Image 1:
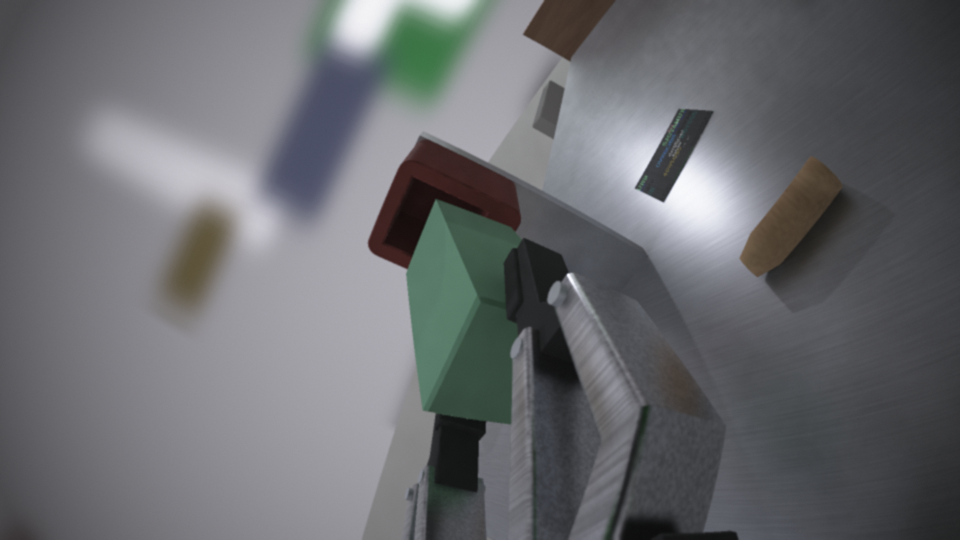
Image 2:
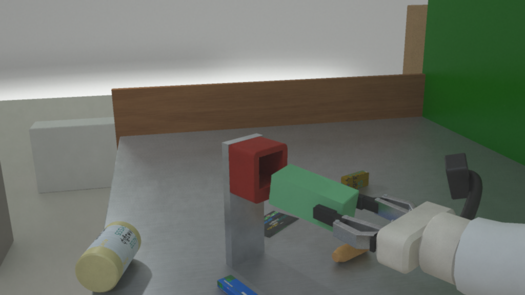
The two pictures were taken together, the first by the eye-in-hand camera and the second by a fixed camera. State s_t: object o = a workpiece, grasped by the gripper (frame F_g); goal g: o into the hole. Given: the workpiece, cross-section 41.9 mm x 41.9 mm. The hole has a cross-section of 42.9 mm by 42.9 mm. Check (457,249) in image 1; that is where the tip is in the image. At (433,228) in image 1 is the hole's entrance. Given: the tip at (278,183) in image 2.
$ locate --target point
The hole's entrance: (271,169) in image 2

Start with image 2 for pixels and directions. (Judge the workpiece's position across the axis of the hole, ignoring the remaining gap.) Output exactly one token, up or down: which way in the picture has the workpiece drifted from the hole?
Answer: down
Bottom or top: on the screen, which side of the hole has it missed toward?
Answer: bottom
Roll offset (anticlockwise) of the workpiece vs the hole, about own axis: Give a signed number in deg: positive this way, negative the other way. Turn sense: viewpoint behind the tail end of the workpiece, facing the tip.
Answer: 2.3
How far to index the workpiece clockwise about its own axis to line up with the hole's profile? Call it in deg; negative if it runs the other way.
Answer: 2.3
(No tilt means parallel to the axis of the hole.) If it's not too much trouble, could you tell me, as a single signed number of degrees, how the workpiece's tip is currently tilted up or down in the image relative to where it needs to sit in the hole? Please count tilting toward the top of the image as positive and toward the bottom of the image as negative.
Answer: +2.4°
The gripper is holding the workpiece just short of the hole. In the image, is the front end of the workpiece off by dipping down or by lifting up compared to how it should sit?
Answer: up
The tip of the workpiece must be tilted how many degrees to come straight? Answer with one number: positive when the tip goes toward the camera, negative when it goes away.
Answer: -14.7°
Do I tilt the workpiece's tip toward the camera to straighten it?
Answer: No.
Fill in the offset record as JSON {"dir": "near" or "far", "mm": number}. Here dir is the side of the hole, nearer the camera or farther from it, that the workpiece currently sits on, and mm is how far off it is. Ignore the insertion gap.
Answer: {"dir": "far", "mm": 8.1}
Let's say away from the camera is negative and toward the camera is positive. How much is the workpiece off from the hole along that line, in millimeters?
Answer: -8.1 mm
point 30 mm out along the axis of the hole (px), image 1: (425,255)
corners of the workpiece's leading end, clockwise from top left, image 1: (437,201), (507,227), (476,292), (408,271)
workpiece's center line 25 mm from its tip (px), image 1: (466,269)
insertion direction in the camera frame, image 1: [0.00, -0.53, 0.85]
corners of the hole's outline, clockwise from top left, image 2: (259,157), (283,150), (283,180), (259,189)
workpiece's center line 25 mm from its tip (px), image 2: (295,189)
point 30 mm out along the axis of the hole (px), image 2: (288,175)
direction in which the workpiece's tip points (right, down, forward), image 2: [-0.81, -0.31, 0.50]
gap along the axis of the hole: 12.2 mm
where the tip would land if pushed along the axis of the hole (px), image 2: (272,180)
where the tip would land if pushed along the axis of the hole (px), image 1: (459,238)
